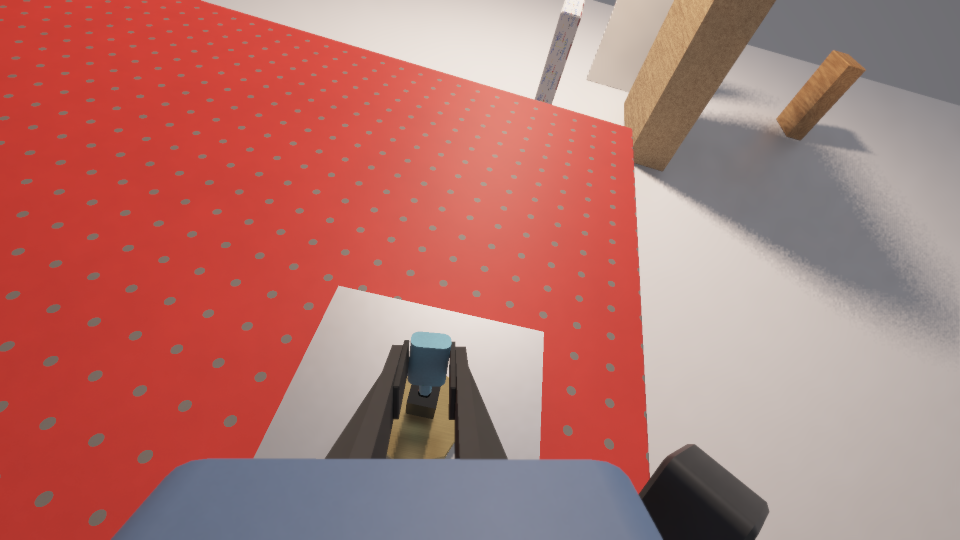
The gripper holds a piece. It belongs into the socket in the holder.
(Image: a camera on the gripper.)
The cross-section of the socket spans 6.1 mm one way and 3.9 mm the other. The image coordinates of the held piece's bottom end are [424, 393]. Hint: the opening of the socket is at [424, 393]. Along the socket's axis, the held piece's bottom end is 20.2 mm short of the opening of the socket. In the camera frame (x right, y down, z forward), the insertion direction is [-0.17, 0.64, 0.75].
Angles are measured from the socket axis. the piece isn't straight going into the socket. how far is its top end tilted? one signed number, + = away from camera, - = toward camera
+21.7°
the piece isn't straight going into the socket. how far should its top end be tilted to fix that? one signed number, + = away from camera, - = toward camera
-21.7°
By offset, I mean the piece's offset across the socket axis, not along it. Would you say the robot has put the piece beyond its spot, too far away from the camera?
No
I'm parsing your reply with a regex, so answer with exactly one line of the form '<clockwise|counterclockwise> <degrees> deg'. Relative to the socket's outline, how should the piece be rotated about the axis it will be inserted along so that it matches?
clockwise 8.1 deg
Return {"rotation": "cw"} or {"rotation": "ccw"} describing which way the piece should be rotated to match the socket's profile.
{"rotation": "cw"}
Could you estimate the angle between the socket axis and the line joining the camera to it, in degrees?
21.5°
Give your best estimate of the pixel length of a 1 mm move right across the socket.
2.1
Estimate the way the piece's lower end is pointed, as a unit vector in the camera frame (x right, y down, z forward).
[-0.15, 0.88, 0.46]
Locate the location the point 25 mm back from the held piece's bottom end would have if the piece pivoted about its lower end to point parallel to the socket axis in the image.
[429, 368]
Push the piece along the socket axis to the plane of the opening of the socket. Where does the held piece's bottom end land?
[421, 409]
